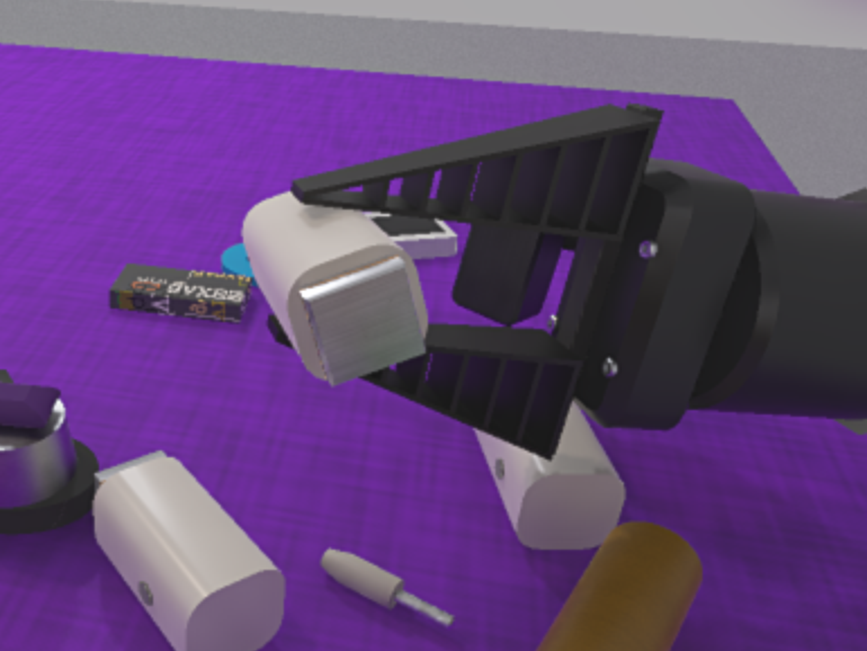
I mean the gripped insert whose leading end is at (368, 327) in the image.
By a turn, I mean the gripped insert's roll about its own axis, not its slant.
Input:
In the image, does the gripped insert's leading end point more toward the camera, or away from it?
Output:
Toward

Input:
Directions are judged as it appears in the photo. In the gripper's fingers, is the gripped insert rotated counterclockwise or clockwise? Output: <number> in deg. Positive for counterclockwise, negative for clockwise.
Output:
26

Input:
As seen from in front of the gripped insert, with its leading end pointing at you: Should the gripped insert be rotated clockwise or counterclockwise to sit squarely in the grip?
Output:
Clockwise
